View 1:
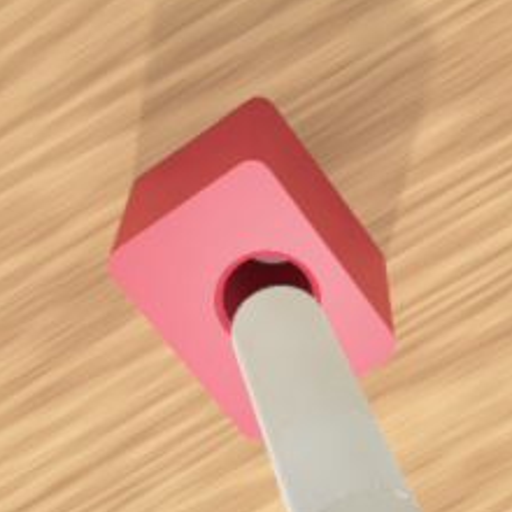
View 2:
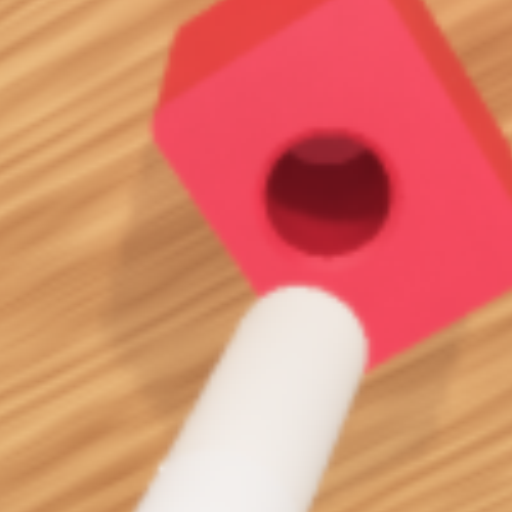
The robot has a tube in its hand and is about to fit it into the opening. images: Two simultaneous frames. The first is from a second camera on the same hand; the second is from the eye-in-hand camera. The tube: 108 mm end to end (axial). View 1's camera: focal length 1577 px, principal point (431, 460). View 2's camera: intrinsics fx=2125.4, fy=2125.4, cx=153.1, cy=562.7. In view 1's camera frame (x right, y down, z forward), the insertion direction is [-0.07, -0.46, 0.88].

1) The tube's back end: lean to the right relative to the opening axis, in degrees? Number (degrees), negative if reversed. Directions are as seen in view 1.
10
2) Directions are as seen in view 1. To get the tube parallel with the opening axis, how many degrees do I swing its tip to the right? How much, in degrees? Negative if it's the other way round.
10
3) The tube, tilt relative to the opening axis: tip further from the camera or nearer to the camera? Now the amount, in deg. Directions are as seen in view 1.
Further, 1 deg
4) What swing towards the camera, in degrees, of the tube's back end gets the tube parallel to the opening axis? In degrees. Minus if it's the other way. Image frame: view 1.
-1
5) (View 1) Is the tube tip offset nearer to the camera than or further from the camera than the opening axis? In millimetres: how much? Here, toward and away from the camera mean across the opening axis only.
Nearer, 9.0 mm
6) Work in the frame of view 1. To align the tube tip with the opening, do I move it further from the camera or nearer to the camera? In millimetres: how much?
Further, 9.0 mm
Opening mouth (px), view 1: (268, 301)
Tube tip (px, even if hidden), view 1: (278, 329)
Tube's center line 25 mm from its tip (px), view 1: (301, 384)
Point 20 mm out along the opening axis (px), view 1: (265, 339)
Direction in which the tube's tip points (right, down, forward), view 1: [-0.24, -0.45, 0.86]
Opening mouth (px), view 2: (327, 200)
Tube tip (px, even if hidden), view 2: (302, 346)
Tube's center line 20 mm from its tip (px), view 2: (275, 405)
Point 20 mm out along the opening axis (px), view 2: (328, 245)
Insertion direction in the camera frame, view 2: [0.07, -0.47, 0.88]
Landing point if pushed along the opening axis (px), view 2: (304, 255)
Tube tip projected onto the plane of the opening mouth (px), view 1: (281, 260)
